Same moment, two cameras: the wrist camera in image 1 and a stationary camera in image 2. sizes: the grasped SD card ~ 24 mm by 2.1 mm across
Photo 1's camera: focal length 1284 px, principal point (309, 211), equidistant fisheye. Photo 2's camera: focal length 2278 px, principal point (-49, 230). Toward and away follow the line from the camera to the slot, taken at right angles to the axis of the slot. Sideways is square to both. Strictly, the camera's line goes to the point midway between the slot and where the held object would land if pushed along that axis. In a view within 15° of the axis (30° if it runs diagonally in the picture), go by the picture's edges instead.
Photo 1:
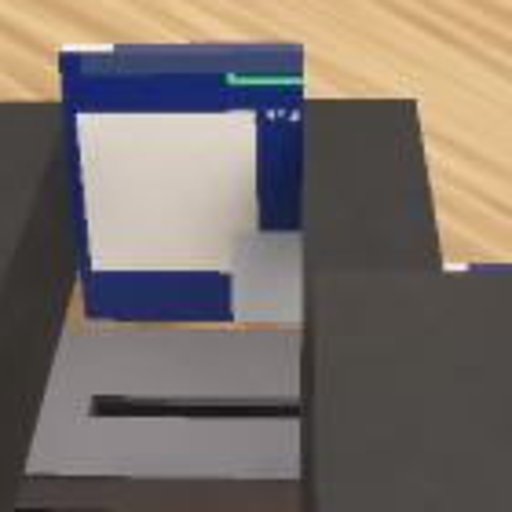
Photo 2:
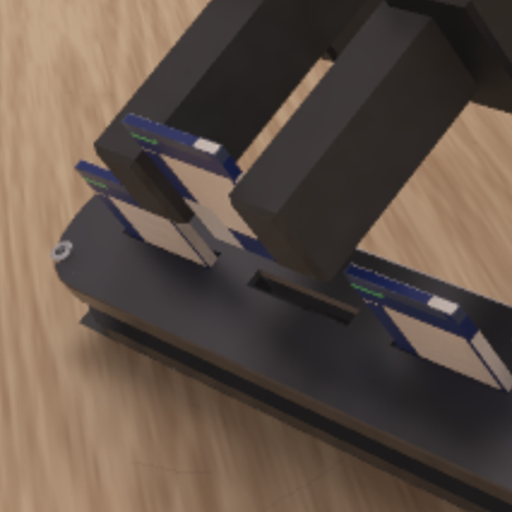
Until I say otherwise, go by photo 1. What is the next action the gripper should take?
It's lined up and straight, so guide it straight in.
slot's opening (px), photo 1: (200, 407)
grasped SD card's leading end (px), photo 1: (194, 316)
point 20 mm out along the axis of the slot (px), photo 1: (191, 261)
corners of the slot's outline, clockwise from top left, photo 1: (97, 399), (305, 401), (305, 414), (94, 412)
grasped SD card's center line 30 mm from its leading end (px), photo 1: (180, 65)
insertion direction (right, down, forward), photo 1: [0.00, 0.86, 0.51]
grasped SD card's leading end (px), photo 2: (265, 252)
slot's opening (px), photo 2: (301, 297)
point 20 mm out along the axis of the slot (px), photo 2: (245, 226)
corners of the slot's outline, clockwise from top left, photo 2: (259, 272), (354, 311), (345, 323), (250, 283)
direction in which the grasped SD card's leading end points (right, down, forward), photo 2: [0.56, 0.60, 0.57]
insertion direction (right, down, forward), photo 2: [0.56, 0.61, 0.57]
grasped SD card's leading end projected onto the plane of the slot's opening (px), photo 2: (301, 297)
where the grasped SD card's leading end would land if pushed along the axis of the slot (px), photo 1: (200, 407)
